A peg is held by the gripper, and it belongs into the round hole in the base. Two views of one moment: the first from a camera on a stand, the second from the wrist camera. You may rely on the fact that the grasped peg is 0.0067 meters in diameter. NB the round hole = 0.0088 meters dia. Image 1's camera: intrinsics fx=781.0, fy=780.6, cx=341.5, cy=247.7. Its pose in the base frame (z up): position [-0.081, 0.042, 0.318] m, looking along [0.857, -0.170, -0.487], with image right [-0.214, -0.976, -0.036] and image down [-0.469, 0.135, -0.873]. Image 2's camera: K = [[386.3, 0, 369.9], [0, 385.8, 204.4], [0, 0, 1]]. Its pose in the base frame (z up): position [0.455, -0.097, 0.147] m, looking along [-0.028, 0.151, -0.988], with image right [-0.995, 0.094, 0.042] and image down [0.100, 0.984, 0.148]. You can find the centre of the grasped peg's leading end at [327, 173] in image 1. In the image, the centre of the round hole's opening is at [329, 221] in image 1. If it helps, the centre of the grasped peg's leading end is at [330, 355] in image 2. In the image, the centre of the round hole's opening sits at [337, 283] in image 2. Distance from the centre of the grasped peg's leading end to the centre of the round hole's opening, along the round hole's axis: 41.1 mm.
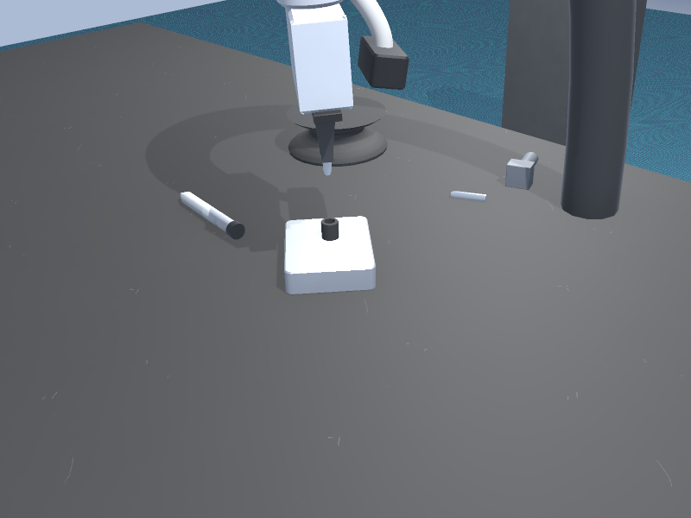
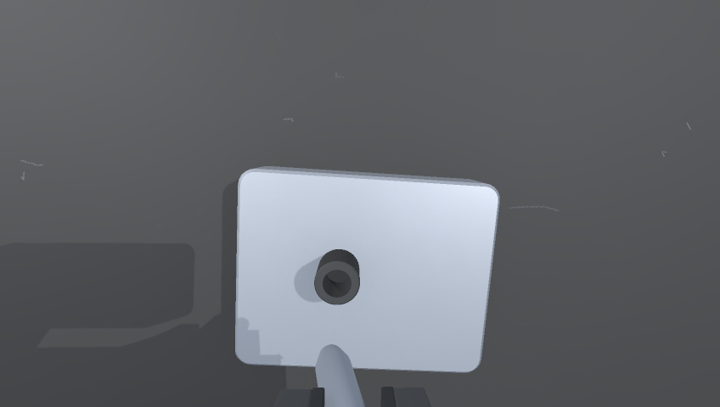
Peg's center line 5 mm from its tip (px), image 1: [327, 168]
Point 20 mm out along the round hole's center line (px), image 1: [328, 198]
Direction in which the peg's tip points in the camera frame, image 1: [0.03, 0.77, 0.64]
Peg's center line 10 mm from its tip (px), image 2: [337, 386]
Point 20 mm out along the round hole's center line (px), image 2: [333, 311]
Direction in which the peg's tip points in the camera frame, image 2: [-0.23, -0.17, 0.96]
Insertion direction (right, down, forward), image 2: [-0.04, -0.15, 0.99]
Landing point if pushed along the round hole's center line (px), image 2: [338, 282]
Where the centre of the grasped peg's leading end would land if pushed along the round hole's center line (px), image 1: [330, 221]
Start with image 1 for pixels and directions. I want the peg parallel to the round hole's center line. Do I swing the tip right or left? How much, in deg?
0 deg
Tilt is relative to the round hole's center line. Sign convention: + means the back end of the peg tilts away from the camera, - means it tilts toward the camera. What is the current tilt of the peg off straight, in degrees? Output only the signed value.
-11
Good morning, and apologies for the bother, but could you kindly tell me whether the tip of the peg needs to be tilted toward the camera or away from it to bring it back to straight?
Toward
